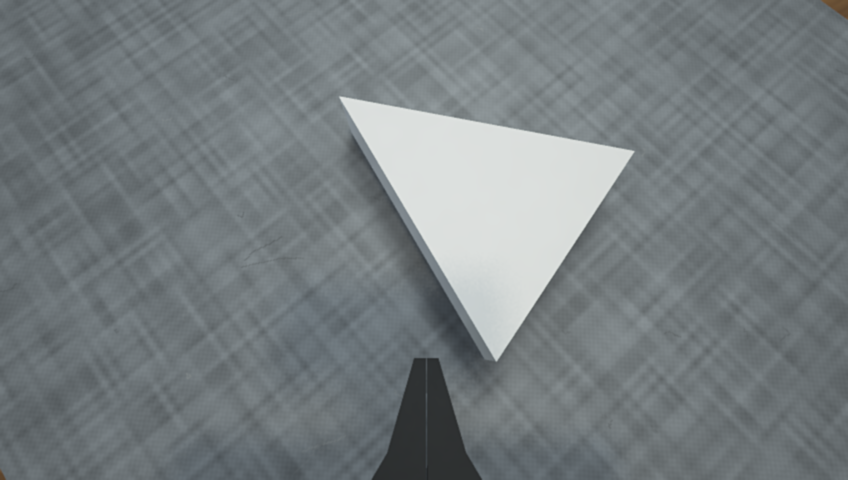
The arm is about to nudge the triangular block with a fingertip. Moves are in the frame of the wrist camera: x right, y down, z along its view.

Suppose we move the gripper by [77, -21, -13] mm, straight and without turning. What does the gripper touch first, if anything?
The triangular block

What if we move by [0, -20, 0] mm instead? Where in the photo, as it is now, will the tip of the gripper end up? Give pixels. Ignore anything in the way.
[426, 309]

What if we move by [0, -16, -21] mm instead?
[426, 343]

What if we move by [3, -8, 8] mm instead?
[435, 342]

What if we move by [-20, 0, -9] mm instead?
[345, 392]

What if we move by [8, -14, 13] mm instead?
[450, 320]

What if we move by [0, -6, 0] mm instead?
[426, 359]
